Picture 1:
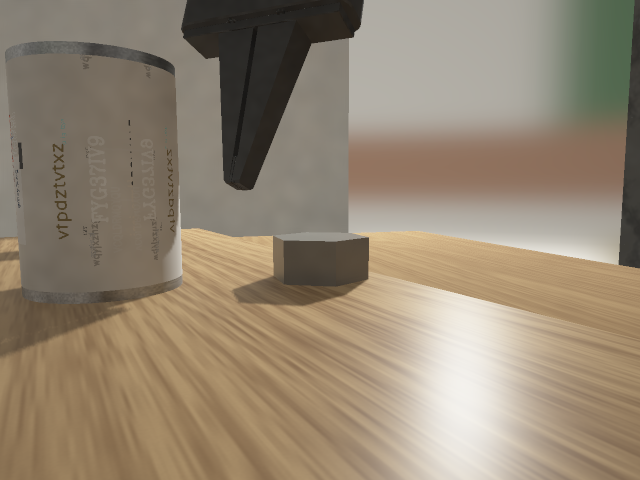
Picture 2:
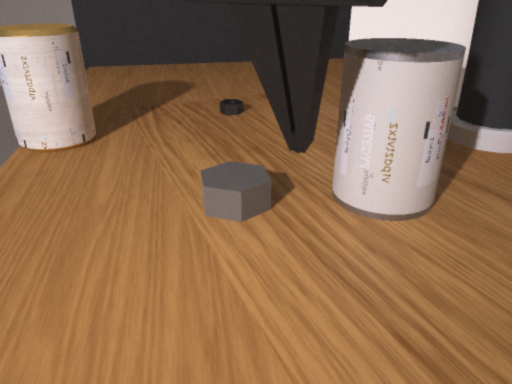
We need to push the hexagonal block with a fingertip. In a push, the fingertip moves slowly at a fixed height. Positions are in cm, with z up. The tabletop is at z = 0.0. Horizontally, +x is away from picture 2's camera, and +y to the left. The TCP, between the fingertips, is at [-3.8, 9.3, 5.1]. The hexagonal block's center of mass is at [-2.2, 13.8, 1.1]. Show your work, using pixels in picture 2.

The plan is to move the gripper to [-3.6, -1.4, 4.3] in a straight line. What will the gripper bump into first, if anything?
Path of the gripper's tip: [301, 146] to [462, 156]
Height above the table: 5.1 cm to 4.3 cm
After 3.1 cm, a finger hits the can at [360, 142].
Answer: The can
